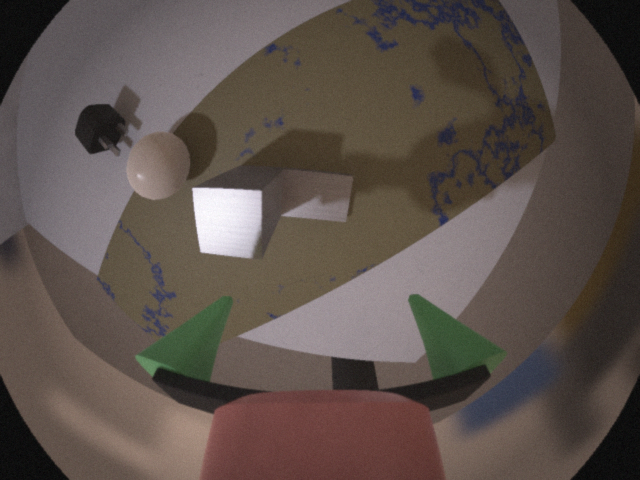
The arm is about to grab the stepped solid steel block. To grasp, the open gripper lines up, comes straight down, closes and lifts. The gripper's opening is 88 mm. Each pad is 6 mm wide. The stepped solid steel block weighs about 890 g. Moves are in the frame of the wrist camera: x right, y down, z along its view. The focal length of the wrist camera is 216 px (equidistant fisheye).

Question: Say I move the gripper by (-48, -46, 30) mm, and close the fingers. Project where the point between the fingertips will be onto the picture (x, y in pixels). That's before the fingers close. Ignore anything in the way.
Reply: (243, 213)

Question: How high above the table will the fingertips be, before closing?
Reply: 43 mm

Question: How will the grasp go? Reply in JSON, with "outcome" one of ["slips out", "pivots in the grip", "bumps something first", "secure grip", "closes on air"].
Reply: {"outcome": "secure grip"}

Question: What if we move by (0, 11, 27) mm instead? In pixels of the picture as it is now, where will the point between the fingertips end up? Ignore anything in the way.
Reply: (320, 306)

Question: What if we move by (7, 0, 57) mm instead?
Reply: (330, 280)

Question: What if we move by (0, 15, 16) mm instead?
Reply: (320, 319)

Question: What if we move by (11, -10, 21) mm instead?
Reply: (339, 273)
